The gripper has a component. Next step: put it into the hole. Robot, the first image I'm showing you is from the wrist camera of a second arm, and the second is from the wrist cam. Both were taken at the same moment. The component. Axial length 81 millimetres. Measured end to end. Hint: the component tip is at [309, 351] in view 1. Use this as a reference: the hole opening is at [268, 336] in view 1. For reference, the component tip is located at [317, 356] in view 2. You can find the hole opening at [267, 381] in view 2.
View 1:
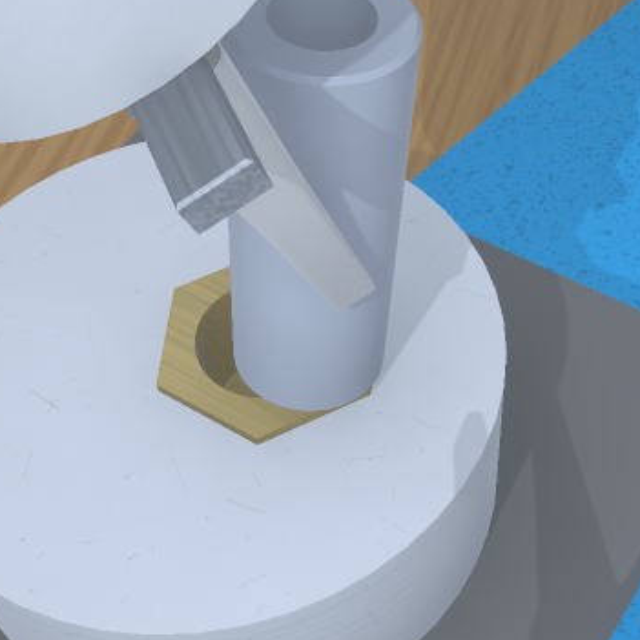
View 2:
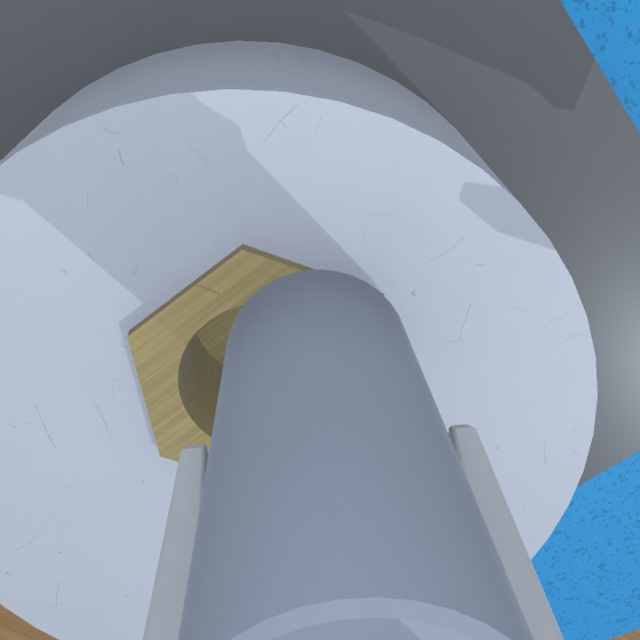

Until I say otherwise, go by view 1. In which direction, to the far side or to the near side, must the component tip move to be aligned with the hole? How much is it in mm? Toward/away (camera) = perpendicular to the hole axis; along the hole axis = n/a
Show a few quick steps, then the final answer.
View 1: tip at [309, 351], hole at [268, 336]
View 2: tip at [317, 356], hole at [267, 381]
Let g be the gap along the axis, d the offset away from view 1's camera, and s the offset to the right in view 1
s ≈ 7.9 mm
In view 1 it looks -4.6 mm out along the axis: 0.62 g + 0.78 d - 0.02 s = -4.6
In view 2 it looks 8.7 mm across the axis (right is positive): -0.99 d + 0.13 s = 8.7
Solving: g = 2.6 mm, d = -7.8 mm
Final answer: 7.8 mm to the far side
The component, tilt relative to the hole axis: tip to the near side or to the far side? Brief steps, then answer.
Tip at [309, 351]
50 mm back along its center line: [316, 170]
If it were straight, that would be at [282, 180]
The difference has a component of 6.5 px to the far side
At about 4.06 px/mm, that's 6.5 / 4.06 = 1.6 mm
Its tail end leans asin(1.6 / 50) = 2° that way, so its tip points to the near side
Final answer: near side
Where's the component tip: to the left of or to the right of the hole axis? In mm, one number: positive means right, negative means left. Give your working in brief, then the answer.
Tip at [309, 351], hole at [268, 336]
Gap along the axis ≈ 2.6 mm
Pushed straight in, it lands at [310, 358]
Its miss has a component of 36.8 px right
Scale that way ≈ 4.66 px/mm
Offset = 36.8 / 4.66 = 7.9 mm
Final answer: 7.9
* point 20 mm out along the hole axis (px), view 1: [256, 276]
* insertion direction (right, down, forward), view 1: [0.04, 0.54, 0.84]
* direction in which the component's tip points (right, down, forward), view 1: [-0.08, 0.58, 0.81]
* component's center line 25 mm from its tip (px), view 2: [325, 425]
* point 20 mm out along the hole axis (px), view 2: [267, 450]
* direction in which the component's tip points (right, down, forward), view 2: [-0.01, -0.32, 0.95]
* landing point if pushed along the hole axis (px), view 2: [316, 349]
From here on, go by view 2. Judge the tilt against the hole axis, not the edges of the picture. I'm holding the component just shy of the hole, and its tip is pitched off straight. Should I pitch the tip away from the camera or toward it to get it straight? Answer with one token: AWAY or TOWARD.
TOWARD
